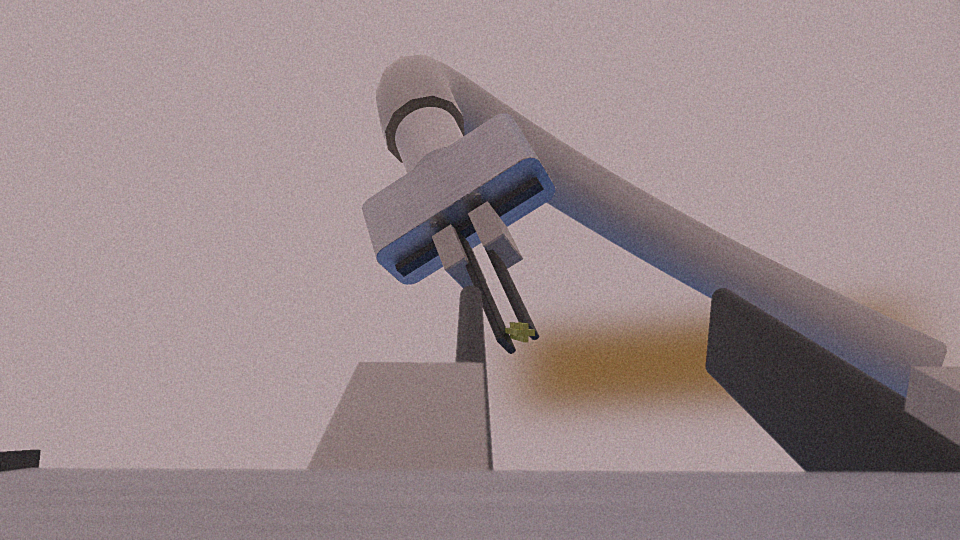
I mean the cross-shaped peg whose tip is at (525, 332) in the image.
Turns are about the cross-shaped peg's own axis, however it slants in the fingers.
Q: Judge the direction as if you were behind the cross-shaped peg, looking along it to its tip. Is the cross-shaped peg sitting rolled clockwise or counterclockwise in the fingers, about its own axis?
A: Counterclockwise
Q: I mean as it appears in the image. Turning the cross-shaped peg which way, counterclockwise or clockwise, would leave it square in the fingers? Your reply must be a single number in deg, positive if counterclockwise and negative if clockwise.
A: 31
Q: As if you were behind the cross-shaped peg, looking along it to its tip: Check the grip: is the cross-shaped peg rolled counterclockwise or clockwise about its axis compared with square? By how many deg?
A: Counterclockwise, 31°
